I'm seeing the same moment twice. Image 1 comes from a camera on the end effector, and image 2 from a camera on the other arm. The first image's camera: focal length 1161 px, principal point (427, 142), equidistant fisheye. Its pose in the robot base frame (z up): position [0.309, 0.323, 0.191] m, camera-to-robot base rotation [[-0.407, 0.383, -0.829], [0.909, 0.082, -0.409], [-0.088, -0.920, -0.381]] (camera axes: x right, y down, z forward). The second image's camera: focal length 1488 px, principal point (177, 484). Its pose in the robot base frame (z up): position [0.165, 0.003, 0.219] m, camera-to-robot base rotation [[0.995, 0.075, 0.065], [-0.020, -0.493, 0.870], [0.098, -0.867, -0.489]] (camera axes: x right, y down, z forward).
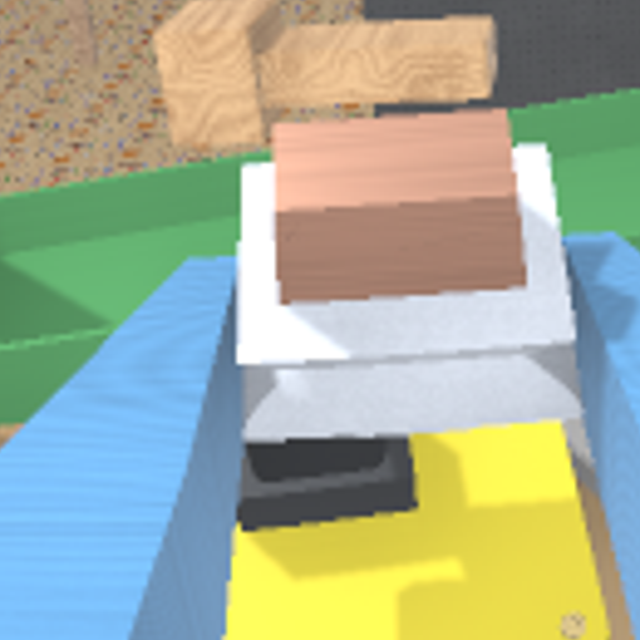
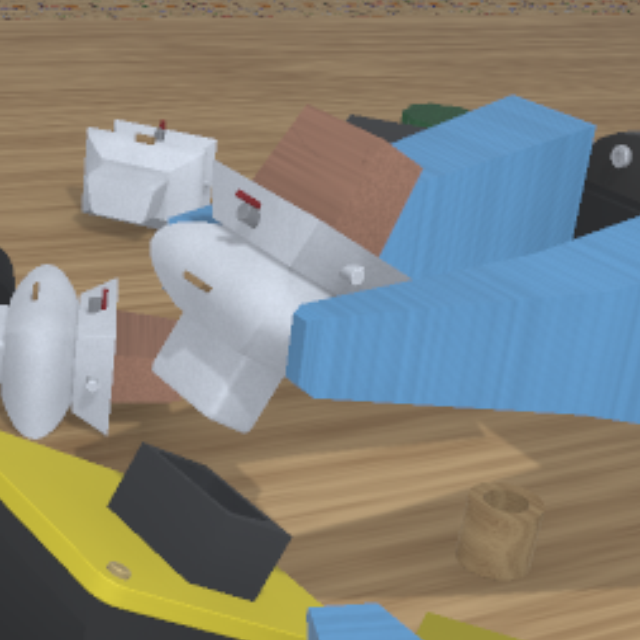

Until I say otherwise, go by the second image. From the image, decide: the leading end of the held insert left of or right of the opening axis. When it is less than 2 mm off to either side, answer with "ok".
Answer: left

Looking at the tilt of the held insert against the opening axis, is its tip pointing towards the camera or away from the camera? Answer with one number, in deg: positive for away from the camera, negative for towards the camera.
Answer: -1

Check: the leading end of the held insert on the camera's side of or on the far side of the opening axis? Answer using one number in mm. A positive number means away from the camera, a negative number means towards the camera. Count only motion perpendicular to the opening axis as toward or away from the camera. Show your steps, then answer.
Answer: The second image: tip at (201, 403), opening at (216, 488)
The first image: tip at (412, 394), opening at (315, 436)
Let g be the gap along the axis, d the offset away from the second image's camera, and s the offset to the right in the second image
s ≈ -10.3 mm
In the second image it looks 12.5 mm out along the axis: 0.98 g + 0.18 d = 12.5
In the first image it looks 2.7 mm out along the axis: 0.43 g - 0.7 d - 0.57 s = 2.7
Solving: g = 10.7 mm, d = 11.1 mm
=> 11.1

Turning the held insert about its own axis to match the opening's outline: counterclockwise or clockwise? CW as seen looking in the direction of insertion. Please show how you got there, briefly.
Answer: Across its tip, its midline runs from (177, 392) to (224, 415)
Matched to the opening, that would run from (178, 393) to (222, 413)
So it's rolled about 5° clockwise
=> counterclockwise
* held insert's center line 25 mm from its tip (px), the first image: (405, 312)
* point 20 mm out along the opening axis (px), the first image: (300, 376)
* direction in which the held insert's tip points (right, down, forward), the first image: [0.02, 0.61, 0.80]
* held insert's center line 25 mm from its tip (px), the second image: (270, 290)
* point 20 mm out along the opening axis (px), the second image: (270, 394)
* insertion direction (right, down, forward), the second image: [-0.48, 0.85, 0.19]
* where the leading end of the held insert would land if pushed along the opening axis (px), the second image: (173, 452)
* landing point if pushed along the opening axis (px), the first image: (414, 426)
